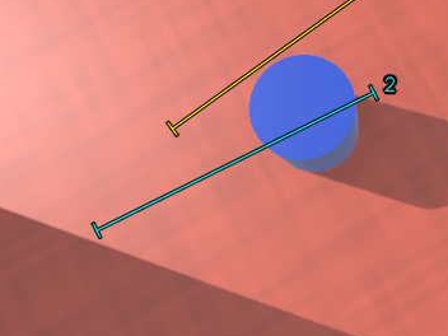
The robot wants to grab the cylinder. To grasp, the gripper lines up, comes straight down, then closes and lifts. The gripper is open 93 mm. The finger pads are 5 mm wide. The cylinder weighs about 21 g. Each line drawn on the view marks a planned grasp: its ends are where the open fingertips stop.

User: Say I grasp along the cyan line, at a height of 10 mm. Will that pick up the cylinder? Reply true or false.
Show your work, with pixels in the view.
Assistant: Open fingertips: (96, 230) and (373, 92)
Way in: clear.
The fingers overlap it by 28 mm from their tips.
Width at the pads: 27 mm
Once gripped, the pads press on it head-on.
Weight: about 21 g
Center of mass: (309, 118), 1 mm horizontally from the middle of where it's gripped
The pads can hold that.
Answer: true
